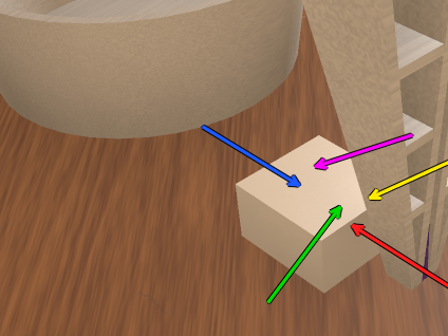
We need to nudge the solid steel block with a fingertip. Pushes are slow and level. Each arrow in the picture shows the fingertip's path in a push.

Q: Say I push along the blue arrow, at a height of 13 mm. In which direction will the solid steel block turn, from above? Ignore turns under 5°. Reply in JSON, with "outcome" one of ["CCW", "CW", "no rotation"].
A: {"outcome": "no rotation"}
